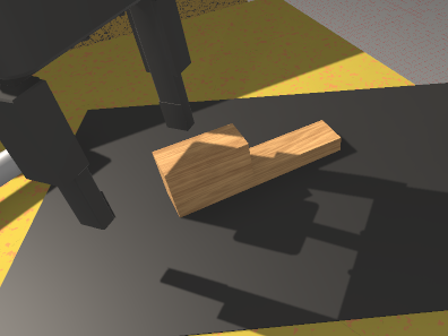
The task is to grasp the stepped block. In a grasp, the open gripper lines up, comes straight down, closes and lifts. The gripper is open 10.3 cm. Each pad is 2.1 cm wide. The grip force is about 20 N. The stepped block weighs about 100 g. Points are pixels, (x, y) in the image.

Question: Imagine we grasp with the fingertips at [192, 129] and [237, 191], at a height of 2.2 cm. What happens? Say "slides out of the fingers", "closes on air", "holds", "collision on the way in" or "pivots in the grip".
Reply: holds
